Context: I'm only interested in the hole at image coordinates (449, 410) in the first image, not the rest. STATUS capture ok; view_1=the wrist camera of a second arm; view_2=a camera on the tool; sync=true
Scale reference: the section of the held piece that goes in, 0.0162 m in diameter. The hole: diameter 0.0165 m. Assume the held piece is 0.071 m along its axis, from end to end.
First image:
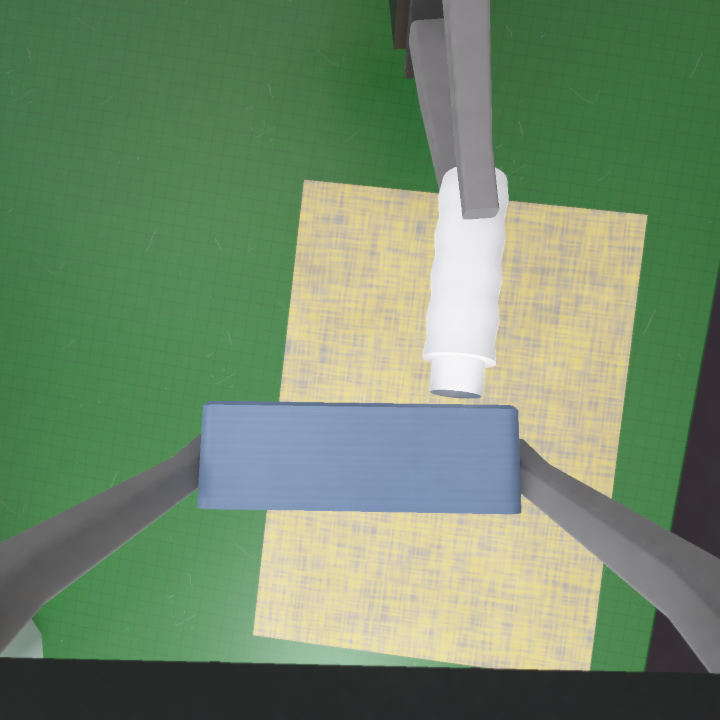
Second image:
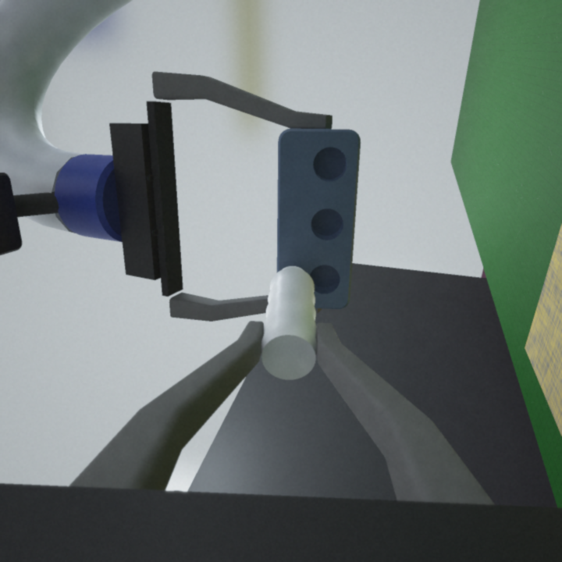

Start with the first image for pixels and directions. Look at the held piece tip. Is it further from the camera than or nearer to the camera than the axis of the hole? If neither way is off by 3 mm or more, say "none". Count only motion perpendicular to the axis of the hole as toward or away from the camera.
Nearer

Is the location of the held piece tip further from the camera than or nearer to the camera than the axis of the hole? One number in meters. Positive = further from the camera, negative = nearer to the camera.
-0.017

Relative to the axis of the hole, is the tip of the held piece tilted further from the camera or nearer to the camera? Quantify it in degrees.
3 degrees nearer

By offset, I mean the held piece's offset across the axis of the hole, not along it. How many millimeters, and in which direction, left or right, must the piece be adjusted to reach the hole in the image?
2 mm, left

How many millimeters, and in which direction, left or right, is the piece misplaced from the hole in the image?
2 mm, right
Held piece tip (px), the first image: (455, 394)
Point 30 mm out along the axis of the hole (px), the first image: (448, 322)
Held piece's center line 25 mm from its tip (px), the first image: (462, 315)
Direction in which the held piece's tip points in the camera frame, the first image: [-0.12, 0.97, -0.19]
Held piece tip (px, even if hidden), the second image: (292, 279)
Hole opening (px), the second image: (324, 279)
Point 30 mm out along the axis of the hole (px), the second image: (325, 300)
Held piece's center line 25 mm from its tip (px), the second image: (291, 301)
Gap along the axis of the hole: 0.004 m
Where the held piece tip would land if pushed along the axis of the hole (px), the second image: (292, 277)
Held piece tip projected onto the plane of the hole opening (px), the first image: (455, 406)
